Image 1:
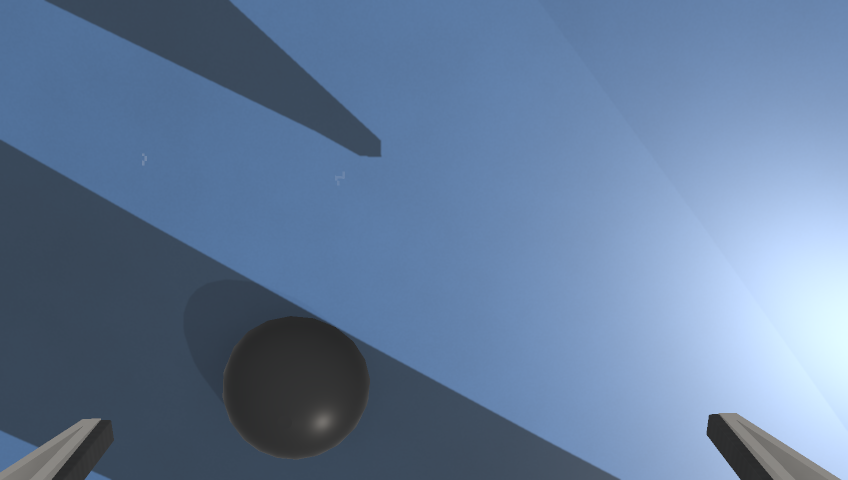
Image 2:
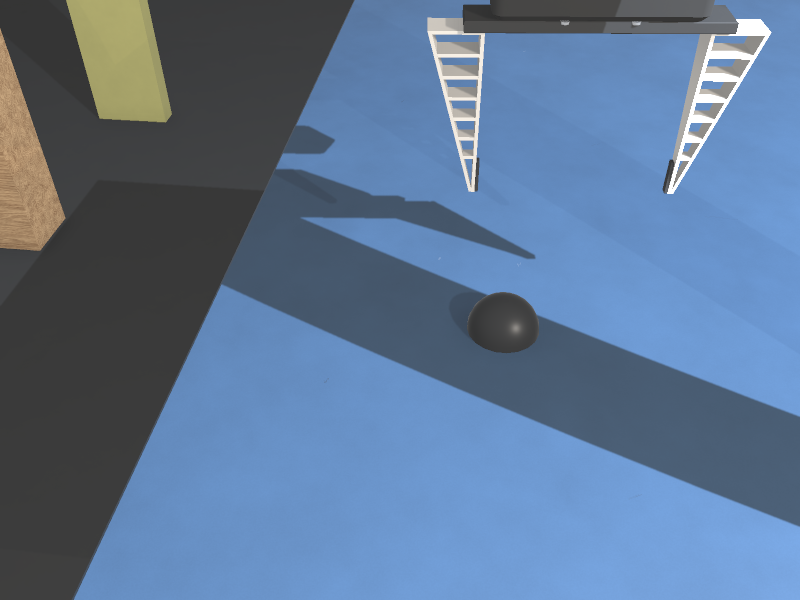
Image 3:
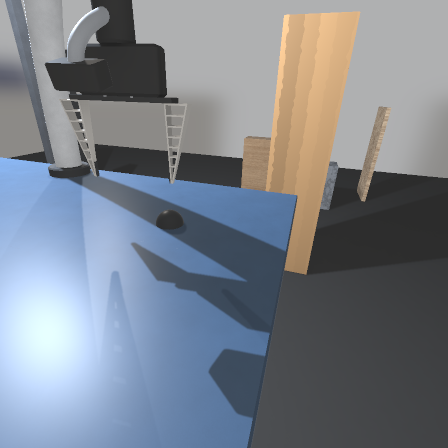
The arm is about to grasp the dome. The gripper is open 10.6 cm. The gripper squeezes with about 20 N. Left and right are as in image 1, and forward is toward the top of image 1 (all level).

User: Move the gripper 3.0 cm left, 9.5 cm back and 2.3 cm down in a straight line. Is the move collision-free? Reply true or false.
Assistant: true
